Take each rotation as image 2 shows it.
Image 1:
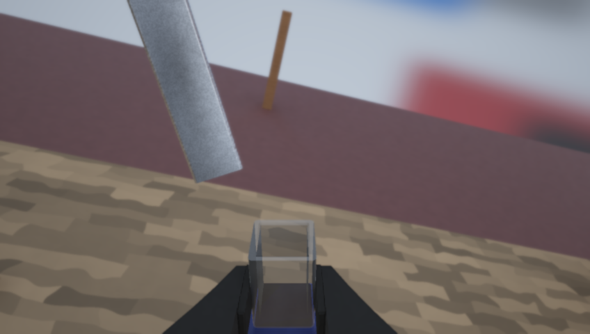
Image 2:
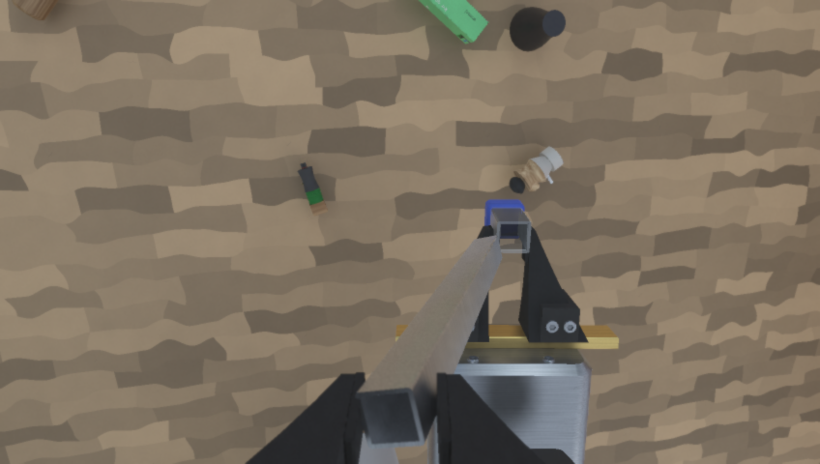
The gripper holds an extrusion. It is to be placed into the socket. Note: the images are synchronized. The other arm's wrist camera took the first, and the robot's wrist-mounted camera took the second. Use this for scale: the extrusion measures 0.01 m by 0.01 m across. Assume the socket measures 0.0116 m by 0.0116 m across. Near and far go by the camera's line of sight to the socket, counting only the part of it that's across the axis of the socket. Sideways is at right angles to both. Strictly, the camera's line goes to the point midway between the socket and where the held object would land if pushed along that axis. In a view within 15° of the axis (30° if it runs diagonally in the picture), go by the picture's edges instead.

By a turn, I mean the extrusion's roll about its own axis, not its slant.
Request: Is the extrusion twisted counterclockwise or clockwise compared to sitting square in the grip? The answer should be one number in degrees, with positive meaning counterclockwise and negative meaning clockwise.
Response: 14
